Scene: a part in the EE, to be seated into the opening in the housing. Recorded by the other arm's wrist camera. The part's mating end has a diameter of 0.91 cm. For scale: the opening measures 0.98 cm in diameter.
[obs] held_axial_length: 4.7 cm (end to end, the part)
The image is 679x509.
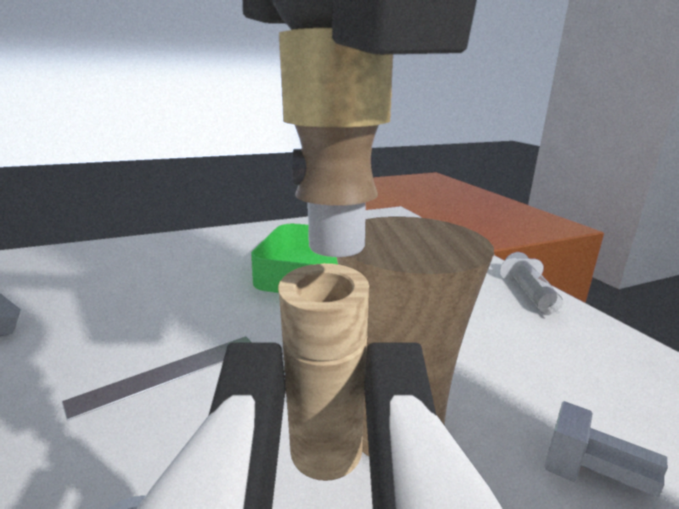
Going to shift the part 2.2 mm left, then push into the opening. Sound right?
Not yet. Swing the part's tail end 5.3° closer to the camera, pivoting on its leading end. Then make that move, and guide it straight in.
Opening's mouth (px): (323, 285)
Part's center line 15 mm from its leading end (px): (336, 153)
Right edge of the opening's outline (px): (352, 285)
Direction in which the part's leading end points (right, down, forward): [0.00, 0.92, 0.38]
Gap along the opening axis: 7.4 mm
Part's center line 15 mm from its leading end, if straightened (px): (336, 155)
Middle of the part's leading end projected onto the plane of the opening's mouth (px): (336, 285)
